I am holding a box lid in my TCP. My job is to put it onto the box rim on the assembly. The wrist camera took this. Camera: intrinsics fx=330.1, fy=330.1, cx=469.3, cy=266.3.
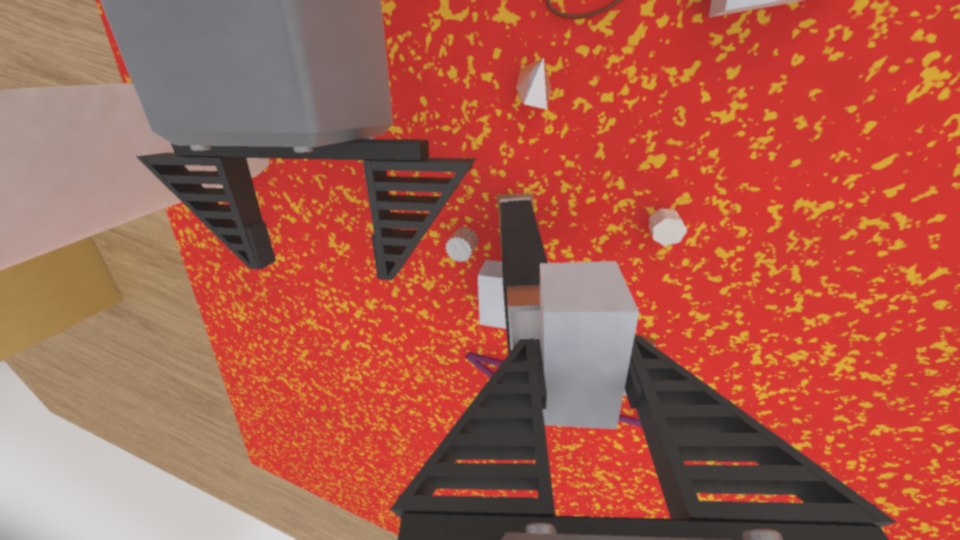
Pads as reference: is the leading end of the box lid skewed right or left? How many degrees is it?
right, 4 degrees
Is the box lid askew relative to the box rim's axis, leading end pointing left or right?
right
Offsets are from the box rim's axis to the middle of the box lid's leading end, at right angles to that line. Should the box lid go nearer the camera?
No
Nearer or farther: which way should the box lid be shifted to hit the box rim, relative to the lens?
Farther
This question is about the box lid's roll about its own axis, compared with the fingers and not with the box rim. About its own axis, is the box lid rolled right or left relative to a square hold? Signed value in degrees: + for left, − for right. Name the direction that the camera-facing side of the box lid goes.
0
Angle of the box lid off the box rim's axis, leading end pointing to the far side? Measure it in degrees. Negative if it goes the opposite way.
-1
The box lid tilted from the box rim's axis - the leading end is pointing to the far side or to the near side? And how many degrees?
near side, 1 degree
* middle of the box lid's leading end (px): [573, 321]
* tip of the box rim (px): [531, 347]
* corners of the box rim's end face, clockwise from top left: [507, 306], [553, 304], [552, 383], [513, 384]
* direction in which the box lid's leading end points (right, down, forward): [0.14, -0.53, 0.84]
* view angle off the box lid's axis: 42 degrees
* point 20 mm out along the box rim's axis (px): [536, 387]
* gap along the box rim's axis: 10.2 mm
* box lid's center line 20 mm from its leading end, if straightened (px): [587, 365]
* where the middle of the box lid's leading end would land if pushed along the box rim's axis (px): [568, 303]
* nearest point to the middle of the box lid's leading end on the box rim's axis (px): [534, 366]
